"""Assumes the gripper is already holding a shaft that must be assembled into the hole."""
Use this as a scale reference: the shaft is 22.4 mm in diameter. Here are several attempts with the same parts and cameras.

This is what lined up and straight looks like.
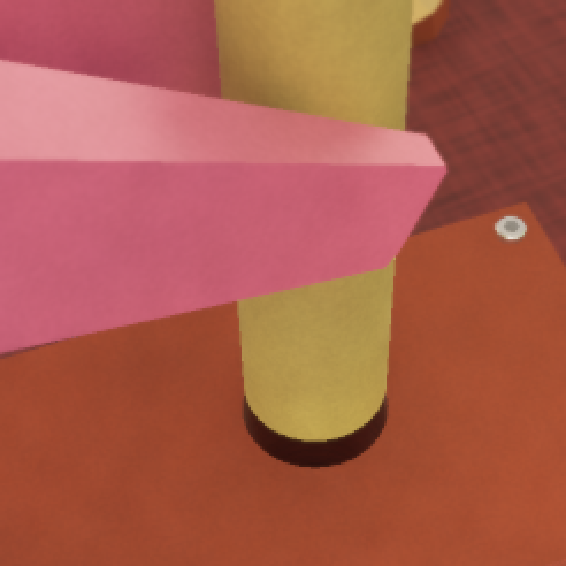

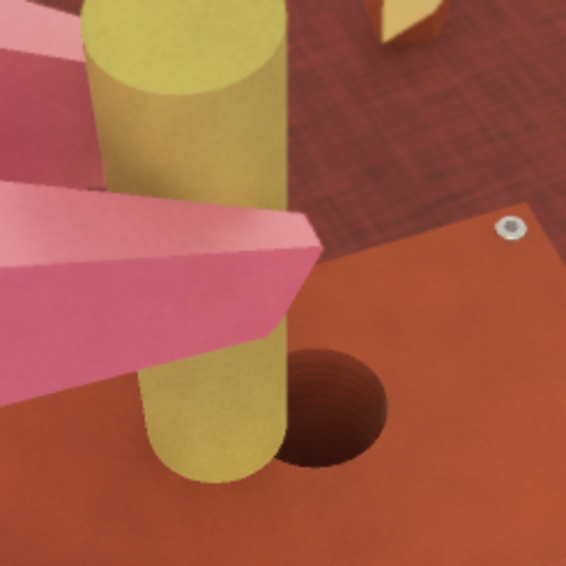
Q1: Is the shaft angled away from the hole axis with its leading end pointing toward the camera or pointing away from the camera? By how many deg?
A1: away, 3°

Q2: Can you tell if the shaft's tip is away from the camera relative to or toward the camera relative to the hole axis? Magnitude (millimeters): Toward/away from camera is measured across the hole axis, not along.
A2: toward, 2.4 mm

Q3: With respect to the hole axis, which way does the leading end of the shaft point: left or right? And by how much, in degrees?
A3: left, 1°

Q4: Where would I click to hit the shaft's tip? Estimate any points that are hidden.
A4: (216, 422)

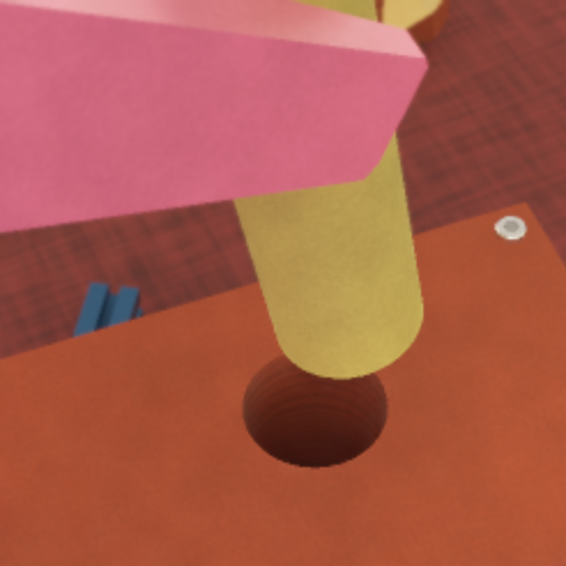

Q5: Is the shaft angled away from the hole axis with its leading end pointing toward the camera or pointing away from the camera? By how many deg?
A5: away, 2°

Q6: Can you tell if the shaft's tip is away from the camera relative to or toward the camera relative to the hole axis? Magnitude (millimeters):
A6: away, 2.6 mm

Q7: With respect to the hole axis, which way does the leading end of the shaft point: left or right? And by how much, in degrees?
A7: right, 9°

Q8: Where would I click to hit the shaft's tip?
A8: (348, 316)

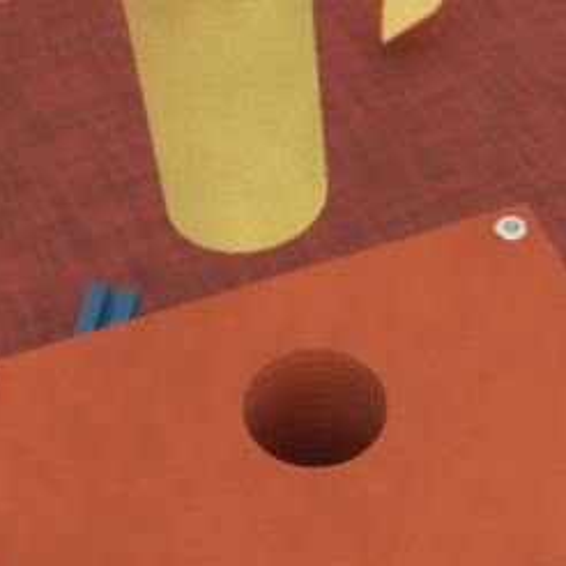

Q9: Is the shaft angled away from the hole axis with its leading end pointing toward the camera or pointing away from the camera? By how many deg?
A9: toward, 4°

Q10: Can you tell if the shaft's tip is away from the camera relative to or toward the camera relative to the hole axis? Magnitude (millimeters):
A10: away, 7.4 mm

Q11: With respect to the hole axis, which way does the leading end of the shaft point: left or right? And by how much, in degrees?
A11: right, 4°

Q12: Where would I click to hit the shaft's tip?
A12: (246, 194)

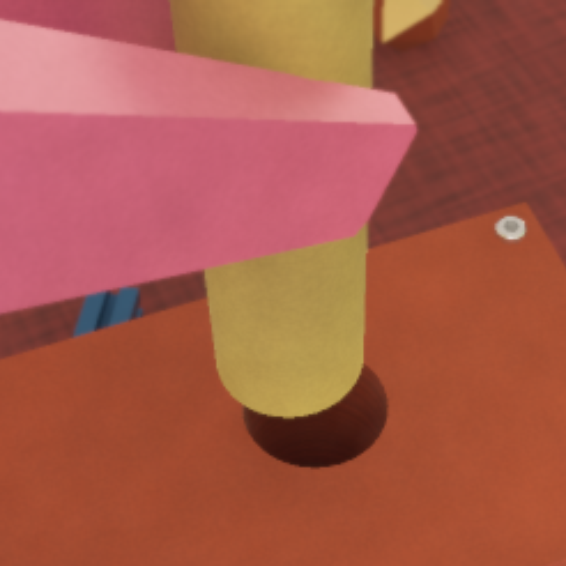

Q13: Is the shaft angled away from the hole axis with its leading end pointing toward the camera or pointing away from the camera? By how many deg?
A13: away, 2°

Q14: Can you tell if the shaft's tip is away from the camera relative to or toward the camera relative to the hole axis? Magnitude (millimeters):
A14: toward, 1.2 mm

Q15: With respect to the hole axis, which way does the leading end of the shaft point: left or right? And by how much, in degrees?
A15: right, 1°

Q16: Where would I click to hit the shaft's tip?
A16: (289, 355)

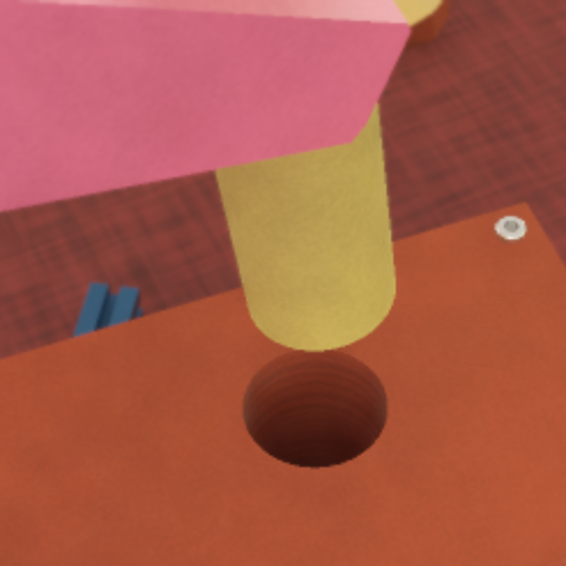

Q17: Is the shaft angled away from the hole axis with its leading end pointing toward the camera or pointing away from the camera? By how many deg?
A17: 0°

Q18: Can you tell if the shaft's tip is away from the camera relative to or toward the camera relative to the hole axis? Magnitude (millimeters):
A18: away, 5.9 mm

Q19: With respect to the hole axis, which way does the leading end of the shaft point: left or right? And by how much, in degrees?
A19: right, 6°

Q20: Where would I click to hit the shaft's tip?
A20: (321, 291)

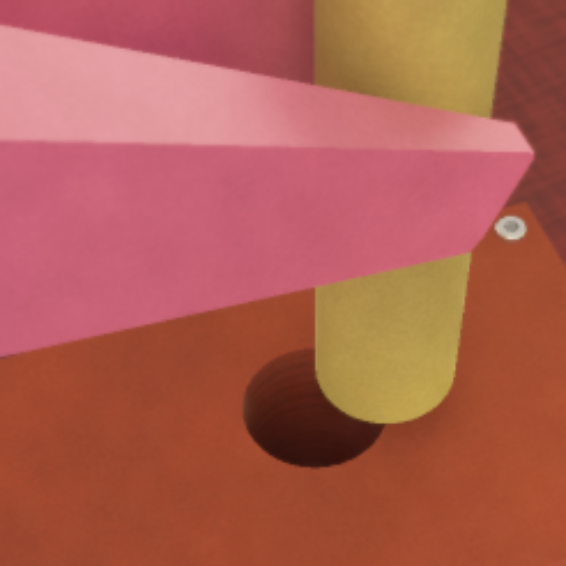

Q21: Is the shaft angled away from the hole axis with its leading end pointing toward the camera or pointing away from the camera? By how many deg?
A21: 0°

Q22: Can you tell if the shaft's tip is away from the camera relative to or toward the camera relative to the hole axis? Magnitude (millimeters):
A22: away, 6.4 mm

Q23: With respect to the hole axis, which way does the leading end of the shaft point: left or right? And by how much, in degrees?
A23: 0°

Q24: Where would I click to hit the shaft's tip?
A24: (384, 366)

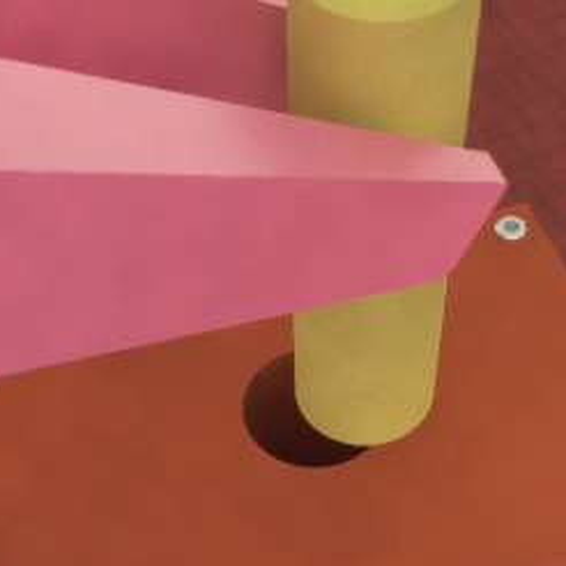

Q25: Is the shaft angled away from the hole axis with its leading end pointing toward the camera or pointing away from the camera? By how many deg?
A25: 0°

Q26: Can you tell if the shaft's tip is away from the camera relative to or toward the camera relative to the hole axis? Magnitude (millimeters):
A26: away, 3.7 mm

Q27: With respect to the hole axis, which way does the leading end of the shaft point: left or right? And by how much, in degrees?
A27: 0°

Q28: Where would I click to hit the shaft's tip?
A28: (364, 387)
